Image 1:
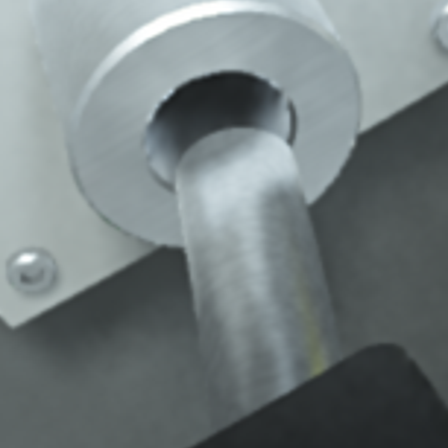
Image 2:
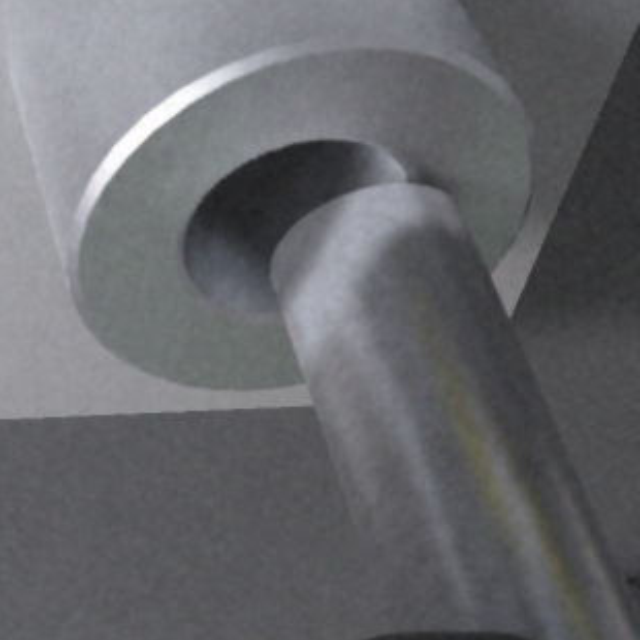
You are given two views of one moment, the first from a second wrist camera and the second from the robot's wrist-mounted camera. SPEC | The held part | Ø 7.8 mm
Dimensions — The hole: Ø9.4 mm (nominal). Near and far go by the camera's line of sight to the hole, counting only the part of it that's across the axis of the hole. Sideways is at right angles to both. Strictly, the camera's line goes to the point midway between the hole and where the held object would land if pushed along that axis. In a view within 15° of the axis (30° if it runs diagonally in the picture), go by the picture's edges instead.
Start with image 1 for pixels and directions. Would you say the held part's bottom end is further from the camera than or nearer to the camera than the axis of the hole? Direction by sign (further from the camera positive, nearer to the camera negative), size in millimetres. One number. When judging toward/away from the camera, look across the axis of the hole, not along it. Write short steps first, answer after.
Image 1: tip at (235, 174), hole at (220, 137)
Image 2: tip at (366, 250), hole at (298, 235)
Let g be the gap along the axis, d the offset away from image 1's camera, and s the offset to the right in image 1
s ≈ 0.1 mm
In image 1 it looks 2.5 mm out along the axis: 0.66 g + 0.75 d = 2.5
In image 2 it looks 2.2 mm across the axis (right is positive): 0.77 d + 0.64 s = 2.2
Solving: g = 0.6 mm, d = 2.8 mm
Answer: 2.8
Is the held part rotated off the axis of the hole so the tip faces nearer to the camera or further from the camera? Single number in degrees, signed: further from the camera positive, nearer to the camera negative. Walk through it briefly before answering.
Tip at (235, 174)
10 mm back along its center line: (260, 297)
If it were straight, that would be at (278, 287)
The difference has a component of 4.0 px further from the camera
At about 11.71 px/mm, that's 4.0 / 11.71 = 0.3 mm
Its rear end leans asin(0.3 / 10) = 2° that way, so its tip points nearer to the camera
Answer: -2
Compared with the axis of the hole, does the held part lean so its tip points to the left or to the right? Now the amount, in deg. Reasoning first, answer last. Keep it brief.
Tip at (235, 174)
10 mm back along its center line: (260, 297)
If it were straight, that would be at (278, 287)
The difference has a component of 19.5 px to the left
At about 17.25 px/mm, that's 19.5 / 17.25 = 1.1 mm
Its rear end leans asin(1.1 / 10) = 6° that way, so its tip points to the right
Answer: 6° right
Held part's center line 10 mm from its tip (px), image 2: (440, 441)
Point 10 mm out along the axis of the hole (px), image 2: (372, 404)
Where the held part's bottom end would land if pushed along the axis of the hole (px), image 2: (361, 241)
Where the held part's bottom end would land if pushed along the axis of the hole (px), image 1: (233, 168)
